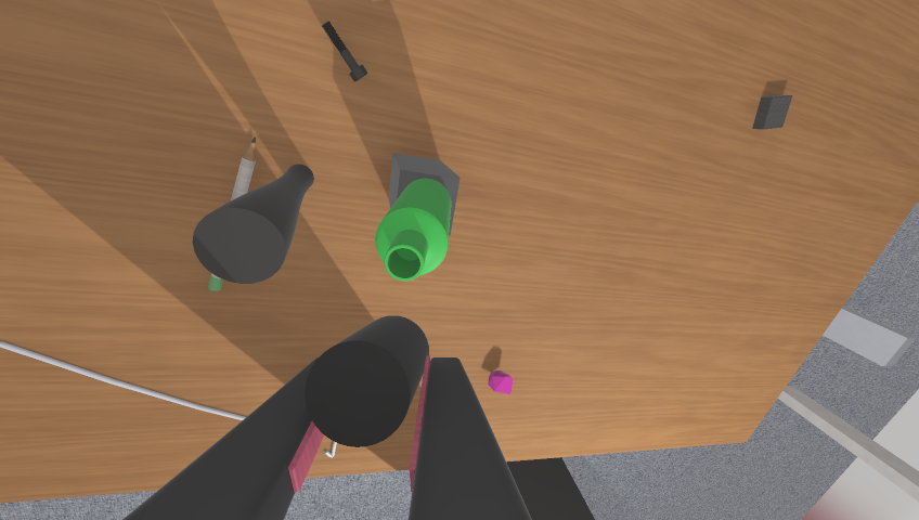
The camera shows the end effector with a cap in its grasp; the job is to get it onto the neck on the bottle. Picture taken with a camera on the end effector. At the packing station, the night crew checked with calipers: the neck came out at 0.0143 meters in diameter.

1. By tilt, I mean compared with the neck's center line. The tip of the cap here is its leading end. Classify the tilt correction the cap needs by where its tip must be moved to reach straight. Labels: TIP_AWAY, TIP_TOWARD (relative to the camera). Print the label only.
TIP_TOWARD
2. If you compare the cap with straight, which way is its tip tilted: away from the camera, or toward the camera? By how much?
Away from the camera, 21 degrees
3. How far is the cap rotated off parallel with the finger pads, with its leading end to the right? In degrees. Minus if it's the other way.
2
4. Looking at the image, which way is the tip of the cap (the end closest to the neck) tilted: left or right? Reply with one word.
right
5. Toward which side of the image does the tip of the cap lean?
Right
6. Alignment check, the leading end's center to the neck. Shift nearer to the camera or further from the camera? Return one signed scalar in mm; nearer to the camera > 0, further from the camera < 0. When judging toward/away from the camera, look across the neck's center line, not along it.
2.4
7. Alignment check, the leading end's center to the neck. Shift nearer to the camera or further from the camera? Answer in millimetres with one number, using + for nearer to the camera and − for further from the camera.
2.4
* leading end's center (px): (393, 351)
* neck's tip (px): (403, 263)
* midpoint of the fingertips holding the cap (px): (388, 364)
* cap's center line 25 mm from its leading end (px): (361, 388)
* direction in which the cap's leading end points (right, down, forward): [0.03, 0.01, 1.00]
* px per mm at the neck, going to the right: 2.8
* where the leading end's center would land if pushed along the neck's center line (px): (415, 273)
